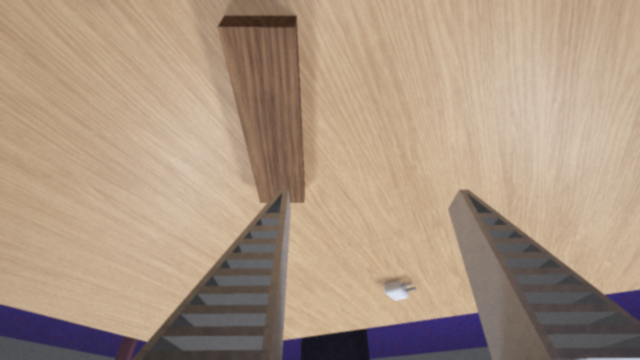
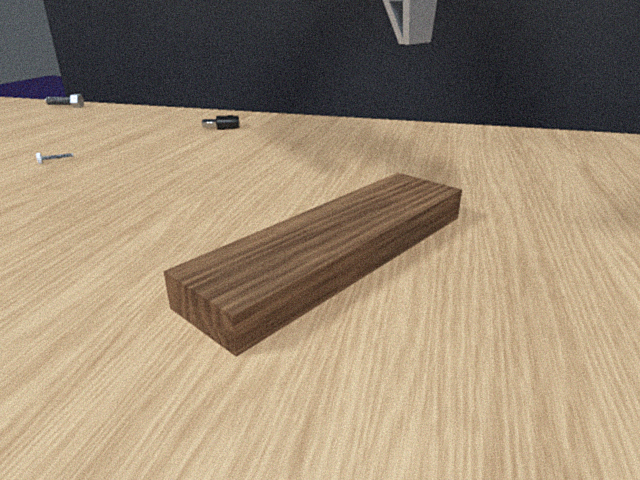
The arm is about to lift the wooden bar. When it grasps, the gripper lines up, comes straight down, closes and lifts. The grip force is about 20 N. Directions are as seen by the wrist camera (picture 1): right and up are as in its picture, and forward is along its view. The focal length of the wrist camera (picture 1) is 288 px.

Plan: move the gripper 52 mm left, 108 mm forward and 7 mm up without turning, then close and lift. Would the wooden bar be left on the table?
No.

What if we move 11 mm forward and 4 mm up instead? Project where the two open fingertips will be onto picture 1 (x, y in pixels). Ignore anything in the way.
(292, 190) and (442, 190)

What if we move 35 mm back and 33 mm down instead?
(278, 308) and (503, 307)

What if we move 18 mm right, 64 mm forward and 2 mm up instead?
(327, 189) and (436, 189)

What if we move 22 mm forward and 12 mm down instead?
(294, 219) and (433, 219)

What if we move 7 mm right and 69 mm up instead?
(304, 44) and (468, 45)

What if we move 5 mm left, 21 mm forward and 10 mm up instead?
(284, 178) and (425, 178)

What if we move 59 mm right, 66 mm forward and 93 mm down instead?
(387, 331) and (495, 330)

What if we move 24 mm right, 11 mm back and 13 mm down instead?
(345, 235) and (524, 234)
